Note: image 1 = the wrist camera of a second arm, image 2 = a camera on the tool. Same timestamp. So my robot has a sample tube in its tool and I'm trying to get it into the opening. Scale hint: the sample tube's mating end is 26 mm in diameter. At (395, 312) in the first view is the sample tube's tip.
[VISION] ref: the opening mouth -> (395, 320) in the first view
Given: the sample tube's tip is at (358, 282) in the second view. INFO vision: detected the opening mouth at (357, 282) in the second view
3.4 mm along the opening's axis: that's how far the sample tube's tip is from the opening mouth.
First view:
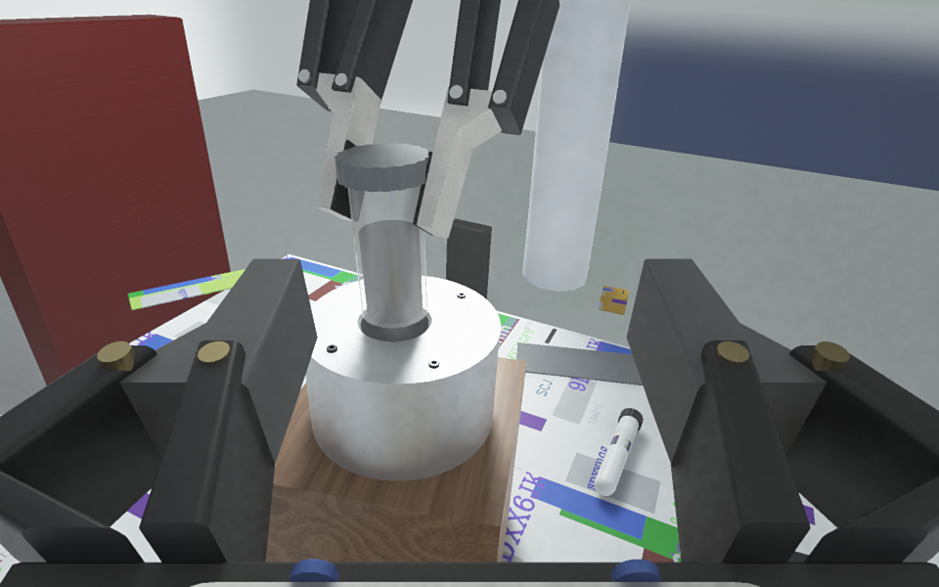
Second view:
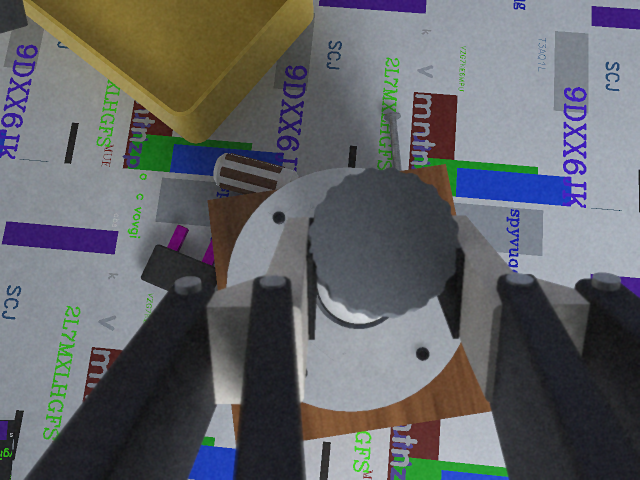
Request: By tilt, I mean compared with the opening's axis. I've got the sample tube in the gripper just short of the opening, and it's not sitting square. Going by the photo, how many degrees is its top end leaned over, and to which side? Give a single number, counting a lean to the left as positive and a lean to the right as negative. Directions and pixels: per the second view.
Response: -3°
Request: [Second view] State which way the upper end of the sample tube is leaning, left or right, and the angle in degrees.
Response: Right, 3 degrees
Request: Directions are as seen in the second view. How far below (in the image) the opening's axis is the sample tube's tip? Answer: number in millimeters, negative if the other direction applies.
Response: 0.6
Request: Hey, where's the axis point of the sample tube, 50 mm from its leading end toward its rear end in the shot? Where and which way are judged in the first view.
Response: (385, 191)
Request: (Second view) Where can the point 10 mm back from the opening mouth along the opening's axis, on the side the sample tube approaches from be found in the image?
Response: (359, 277)
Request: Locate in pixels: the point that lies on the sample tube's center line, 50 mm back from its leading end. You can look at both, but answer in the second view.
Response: (377, 251)
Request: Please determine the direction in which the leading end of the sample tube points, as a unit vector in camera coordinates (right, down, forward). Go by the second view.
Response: [-0.03, 0.21, 0.98]
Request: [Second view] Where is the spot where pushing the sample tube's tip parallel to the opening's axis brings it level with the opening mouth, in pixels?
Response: (358, 283)
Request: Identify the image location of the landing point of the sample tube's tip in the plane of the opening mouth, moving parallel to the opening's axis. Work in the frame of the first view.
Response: (395, 319)
